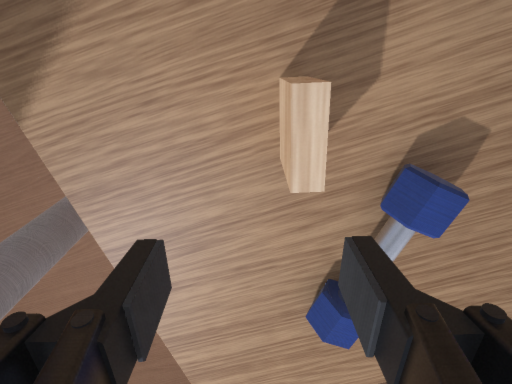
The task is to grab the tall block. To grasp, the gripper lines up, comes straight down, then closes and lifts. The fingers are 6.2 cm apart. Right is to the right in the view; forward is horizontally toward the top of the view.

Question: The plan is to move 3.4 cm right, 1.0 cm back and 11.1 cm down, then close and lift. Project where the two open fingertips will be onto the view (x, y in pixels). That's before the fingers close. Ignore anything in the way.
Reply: (257, 176) and (341, 174)

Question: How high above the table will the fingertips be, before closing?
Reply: 4.8 cm

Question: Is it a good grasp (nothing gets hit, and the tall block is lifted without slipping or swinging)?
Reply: Yes.

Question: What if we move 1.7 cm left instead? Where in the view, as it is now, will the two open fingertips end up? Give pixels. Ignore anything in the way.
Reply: (120, 264) and (293, 261)

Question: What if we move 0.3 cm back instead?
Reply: (169, 271) and (339, 268)
